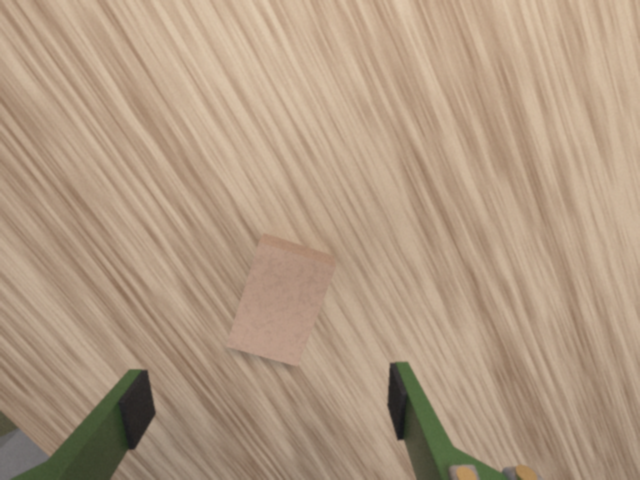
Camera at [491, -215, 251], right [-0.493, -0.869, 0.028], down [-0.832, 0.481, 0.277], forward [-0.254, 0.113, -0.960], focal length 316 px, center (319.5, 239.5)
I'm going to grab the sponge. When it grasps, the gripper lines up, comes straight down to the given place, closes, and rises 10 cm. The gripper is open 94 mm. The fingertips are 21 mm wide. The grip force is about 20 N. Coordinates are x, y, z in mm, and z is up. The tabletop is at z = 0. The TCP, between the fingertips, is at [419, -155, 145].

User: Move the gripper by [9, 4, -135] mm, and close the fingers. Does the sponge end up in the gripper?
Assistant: Yes.

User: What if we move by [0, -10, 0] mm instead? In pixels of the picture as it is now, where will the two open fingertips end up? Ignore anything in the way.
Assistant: [173, 380] and [410, 373]

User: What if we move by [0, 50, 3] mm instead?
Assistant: [48, 450] and [280, 442]

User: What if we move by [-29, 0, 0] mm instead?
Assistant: [196, 440] and [417, 432]

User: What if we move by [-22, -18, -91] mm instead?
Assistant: [257, 305] and [394, 302]
